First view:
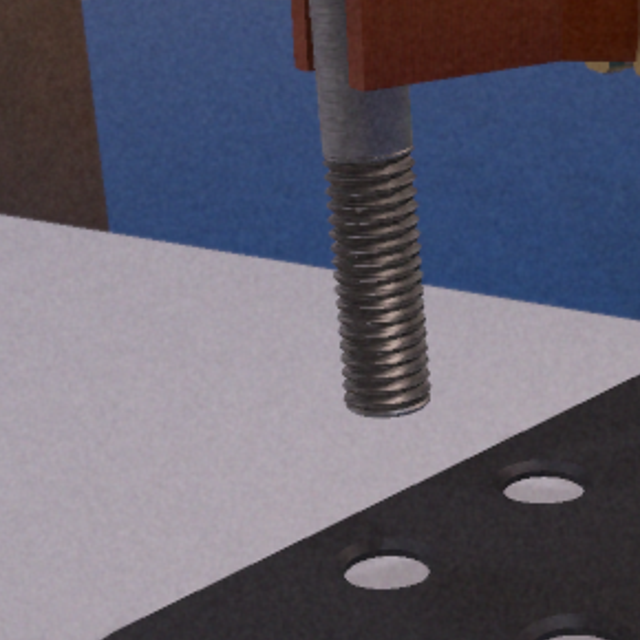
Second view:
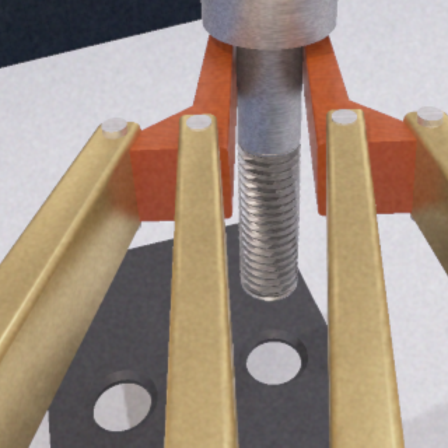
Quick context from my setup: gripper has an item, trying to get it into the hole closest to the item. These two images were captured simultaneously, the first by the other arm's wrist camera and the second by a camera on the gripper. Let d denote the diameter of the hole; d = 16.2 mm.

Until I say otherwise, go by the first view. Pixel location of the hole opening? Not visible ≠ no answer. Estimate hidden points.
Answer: (386, 562)
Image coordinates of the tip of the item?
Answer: (388, 403)
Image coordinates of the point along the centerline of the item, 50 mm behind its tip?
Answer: (366, 130)
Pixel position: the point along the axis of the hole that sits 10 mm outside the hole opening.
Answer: (383, 514)
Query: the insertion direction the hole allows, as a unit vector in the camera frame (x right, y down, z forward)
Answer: [0.10, 0.93, 0.36]
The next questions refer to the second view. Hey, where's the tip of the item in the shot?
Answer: (268, 281)
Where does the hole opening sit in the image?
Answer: (273, 357)
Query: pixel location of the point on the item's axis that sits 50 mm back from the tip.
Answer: (269, 125)
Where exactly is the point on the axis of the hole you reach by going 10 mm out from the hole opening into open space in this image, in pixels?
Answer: (272, 332)
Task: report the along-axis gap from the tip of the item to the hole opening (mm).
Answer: 31.9 mm
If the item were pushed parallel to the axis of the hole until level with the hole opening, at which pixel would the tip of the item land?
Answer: (272, 363)
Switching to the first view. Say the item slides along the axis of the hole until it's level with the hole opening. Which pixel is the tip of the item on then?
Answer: (398, 559)
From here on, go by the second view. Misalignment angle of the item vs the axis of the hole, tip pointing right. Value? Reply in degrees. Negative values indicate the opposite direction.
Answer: -2.0
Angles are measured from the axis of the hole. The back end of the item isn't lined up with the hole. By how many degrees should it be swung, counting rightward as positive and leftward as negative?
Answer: -2.0°
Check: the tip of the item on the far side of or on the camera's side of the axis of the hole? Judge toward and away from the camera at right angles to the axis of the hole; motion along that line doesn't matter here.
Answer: Camera's side
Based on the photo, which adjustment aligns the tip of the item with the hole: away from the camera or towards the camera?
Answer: Away
